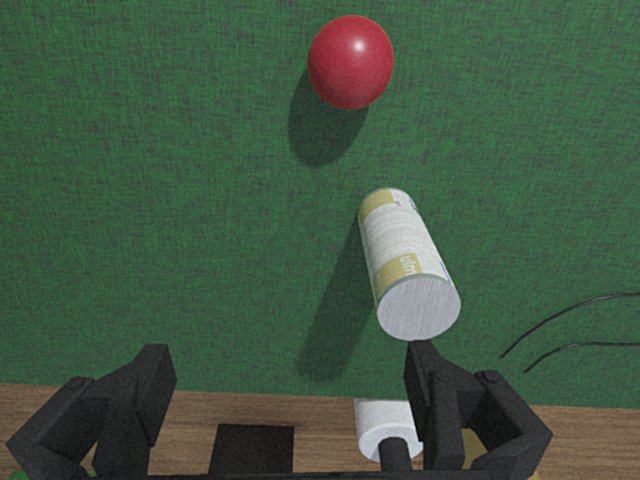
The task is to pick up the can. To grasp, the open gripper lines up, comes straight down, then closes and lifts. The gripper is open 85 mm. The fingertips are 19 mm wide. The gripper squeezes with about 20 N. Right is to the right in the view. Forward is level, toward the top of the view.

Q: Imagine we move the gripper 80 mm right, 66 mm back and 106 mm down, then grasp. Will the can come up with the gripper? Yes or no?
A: Yes

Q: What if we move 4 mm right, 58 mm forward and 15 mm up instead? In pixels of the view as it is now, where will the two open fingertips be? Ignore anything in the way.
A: (129, 250) and (458, 246)

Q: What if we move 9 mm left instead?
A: (148, 362) and (380, 358)
